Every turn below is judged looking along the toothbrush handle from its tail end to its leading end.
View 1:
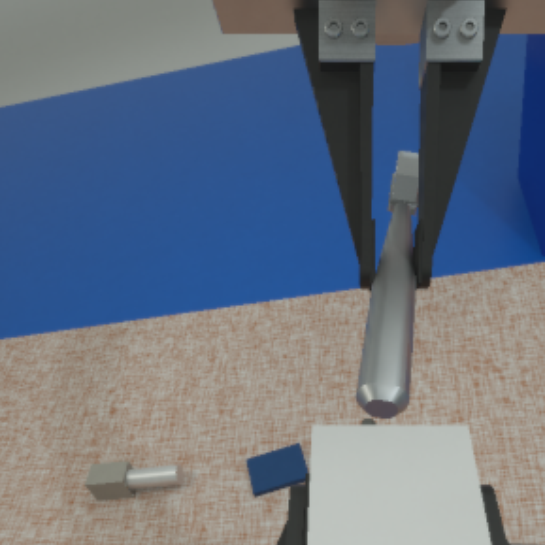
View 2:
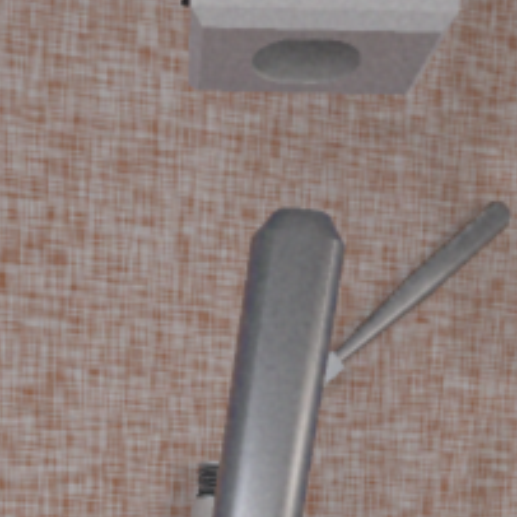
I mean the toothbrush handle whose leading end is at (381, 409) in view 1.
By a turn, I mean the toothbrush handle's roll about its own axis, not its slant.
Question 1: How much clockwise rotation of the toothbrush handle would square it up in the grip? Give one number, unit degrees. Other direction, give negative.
6
